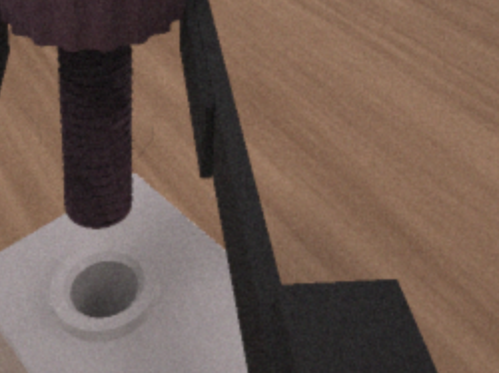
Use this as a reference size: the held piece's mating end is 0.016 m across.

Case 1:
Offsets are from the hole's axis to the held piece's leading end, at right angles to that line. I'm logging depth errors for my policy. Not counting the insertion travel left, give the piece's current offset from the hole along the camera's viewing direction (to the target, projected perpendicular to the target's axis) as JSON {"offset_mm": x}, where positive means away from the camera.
{"offset_mm": -4.3}
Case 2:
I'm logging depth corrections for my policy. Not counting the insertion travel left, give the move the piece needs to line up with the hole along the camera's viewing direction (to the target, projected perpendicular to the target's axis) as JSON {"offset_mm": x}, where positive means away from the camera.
{"offset_mm": 4.3}
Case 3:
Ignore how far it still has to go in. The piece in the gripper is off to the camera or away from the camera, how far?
To the camera, 4.3 mm.
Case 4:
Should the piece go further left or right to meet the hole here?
left
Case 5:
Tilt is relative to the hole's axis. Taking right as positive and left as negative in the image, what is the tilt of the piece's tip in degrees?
-5°
